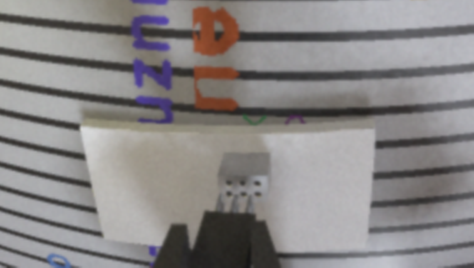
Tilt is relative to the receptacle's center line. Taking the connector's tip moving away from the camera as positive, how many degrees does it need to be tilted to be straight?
11°
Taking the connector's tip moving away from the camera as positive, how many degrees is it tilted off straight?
-11°
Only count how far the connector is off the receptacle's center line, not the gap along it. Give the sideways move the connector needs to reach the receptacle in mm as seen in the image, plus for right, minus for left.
+0.9 mm
